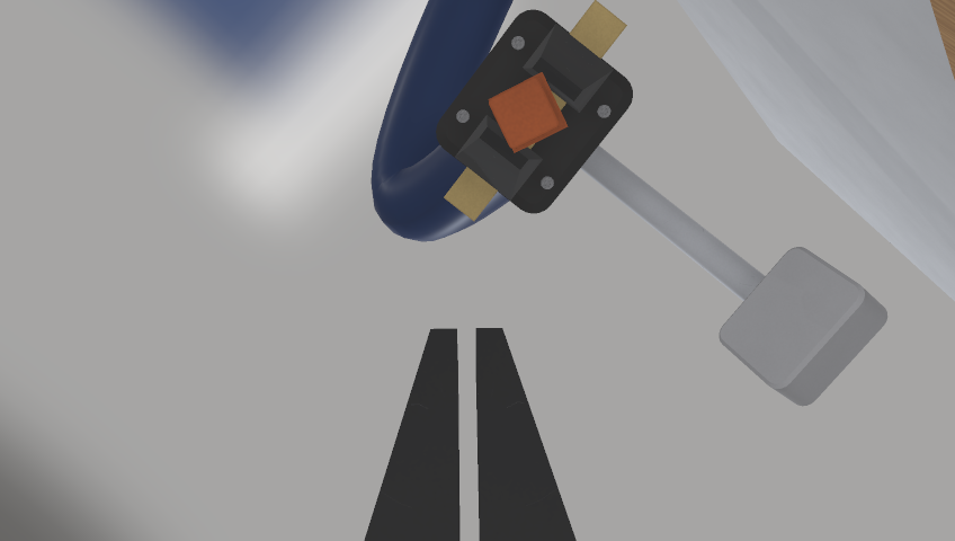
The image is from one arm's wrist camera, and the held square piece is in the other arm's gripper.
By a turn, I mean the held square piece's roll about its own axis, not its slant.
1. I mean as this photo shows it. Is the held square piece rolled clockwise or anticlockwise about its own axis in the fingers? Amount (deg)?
Clockwise, 25.8°

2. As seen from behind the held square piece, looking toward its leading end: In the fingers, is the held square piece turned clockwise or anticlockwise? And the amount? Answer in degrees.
Anticlockwise, 25.8°

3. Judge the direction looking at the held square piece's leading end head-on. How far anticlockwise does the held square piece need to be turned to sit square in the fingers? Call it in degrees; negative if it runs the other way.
25.8

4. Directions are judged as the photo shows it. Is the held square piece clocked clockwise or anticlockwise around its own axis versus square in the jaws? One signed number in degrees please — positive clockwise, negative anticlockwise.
25.8
